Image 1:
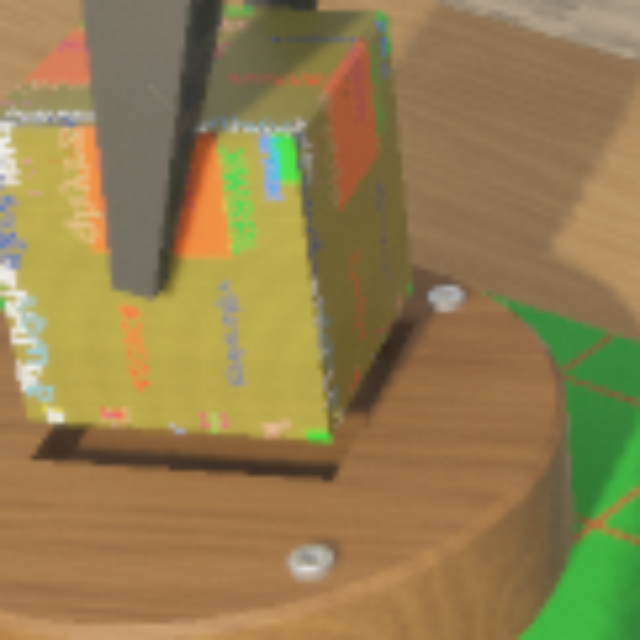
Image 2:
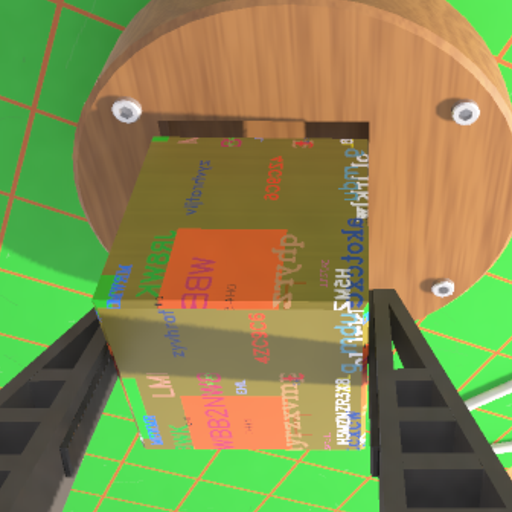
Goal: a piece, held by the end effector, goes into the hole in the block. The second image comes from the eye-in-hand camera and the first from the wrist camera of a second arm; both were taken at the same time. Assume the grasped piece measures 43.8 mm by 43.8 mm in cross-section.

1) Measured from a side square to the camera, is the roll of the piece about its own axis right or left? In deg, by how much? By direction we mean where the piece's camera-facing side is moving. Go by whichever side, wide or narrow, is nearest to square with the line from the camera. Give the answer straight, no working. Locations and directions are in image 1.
22.9 degrees left
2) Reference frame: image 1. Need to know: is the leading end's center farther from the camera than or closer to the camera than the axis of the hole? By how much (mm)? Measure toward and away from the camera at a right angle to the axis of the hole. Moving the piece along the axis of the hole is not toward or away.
0.1 mm closer
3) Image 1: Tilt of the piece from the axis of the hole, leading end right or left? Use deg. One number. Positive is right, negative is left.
-0.4
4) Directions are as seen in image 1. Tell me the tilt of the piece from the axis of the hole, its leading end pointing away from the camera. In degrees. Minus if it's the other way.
-0.3
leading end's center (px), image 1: (229, 356)
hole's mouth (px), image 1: (231, 387)
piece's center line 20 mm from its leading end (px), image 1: (211, 232)
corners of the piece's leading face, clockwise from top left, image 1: (145, 282), (406, 295), (325, 442), (38, 422)
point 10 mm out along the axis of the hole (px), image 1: (221, 327)
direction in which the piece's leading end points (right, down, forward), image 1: [0.07, 0.86, 0.51]
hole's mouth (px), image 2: (271, 200)
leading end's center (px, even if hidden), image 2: (268, 214)
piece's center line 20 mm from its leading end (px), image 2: (258, 280)
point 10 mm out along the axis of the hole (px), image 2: (267, 230)
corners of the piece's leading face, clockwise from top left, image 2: (159, 137), (363, 139), (360, 278), (188, 277)
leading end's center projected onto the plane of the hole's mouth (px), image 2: (270, 199)
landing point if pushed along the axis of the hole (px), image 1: (233, 387)
